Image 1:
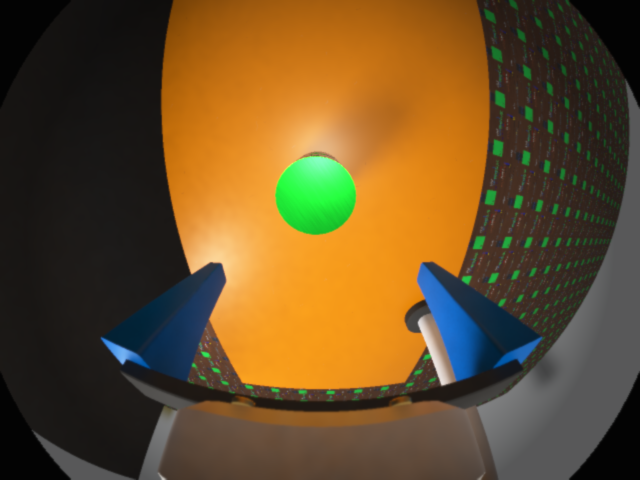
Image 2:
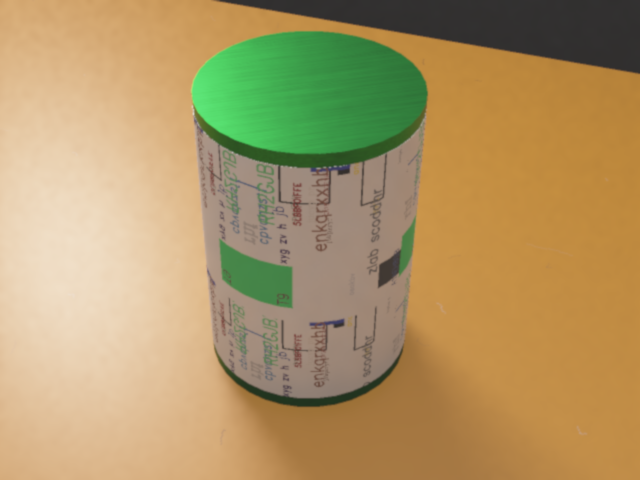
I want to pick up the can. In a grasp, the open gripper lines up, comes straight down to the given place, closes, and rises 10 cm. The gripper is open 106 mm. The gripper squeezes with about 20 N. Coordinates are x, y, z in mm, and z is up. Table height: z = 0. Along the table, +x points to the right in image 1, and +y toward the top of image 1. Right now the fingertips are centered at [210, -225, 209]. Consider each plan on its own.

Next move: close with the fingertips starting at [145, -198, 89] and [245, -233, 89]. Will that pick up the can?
Yes

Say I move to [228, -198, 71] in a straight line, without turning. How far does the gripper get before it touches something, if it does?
About 102 mm

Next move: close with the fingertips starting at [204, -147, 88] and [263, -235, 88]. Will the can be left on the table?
Yes

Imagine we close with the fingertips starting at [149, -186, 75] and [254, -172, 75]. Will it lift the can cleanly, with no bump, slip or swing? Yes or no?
No

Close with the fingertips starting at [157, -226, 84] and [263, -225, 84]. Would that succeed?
Yes

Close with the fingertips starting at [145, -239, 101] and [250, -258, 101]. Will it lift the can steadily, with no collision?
No

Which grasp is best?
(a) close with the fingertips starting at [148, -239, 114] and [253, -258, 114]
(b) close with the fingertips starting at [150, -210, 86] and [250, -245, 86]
(b)

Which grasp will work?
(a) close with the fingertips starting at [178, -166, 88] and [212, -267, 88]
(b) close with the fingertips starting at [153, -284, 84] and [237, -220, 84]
(a)

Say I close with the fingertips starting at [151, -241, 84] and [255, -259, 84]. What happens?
It slips out as the fingers close.

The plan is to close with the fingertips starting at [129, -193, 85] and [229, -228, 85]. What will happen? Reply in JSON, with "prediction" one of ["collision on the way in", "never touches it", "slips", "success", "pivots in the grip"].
{"prediction": "collision on the way in"}

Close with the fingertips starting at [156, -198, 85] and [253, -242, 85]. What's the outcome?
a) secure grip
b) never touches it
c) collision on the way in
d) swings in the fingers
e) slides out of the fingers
a

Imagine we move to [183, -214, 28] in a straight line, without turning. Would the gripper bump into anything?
Yes.

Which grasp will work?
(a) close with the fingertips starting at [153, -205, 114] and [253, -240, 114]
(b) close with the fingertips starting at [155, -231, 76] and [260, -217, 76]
(b)
